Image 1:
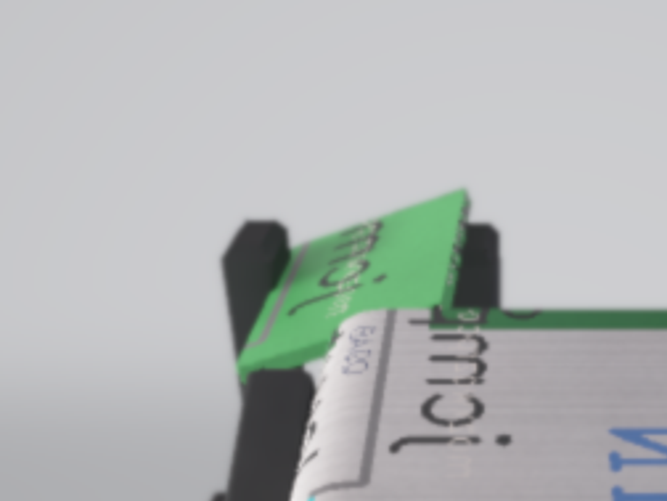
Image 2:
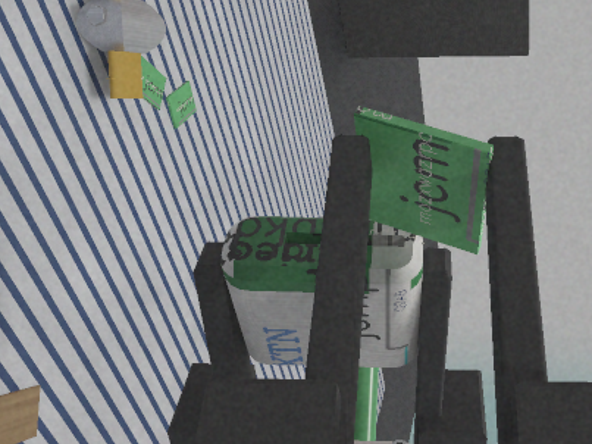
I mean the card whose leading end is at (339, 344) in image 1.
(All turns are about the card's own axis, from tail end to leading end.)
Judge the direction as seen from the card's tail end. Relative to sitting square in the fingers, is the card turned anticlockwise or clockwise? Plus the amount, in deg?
clockwise, 20.4°
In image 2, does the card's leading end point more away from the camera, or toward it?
away
